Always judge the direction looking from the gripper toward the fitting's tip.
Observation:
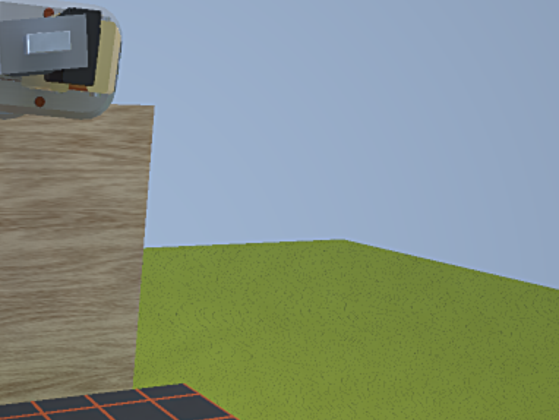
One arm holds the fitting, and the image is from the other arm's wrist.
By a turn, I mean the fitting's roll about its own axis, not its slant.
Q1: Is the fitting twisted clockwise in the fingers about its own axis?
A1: Yes
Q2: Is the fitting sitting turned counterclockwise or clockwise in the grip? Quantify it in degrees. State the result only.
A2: Clockwise, 10.3 degrees
